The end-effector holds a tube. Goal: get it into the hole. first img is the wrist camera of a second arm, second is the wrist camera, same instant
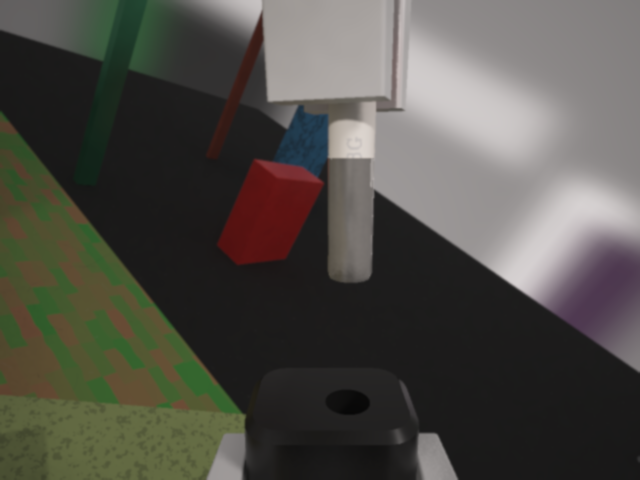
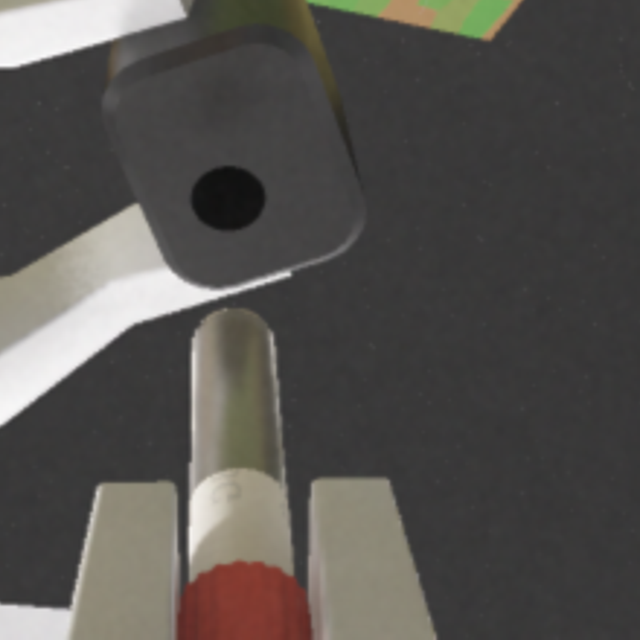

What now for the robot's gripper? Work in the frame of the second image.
It's lined up and straight, so push it straight in.
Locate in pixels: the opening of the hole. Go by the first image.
(347, 401)
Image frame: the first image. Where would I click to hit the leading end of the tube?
(349, 276)
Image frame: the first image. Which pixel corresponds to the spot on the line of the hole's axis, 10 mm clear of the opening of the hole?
(348, 355)
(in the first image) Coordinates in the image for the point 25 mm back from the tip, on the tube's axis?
(351, 138)
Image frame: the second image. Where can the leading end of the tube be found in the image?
(233, 338)
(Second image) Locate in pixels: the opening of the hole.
(228, 199)
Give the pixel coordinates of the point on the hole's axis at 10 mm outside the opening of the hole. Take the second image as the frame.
(229, 246)
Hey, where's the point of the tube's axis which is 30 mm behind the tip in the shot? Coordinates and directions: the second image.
(242, 591)
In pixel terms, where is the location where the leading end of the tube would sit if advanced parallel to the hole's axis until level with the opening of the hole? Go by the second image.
(228, 199)
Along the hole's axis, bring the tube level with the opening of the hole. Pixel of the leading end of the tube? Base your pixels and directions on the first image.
(347, 401)
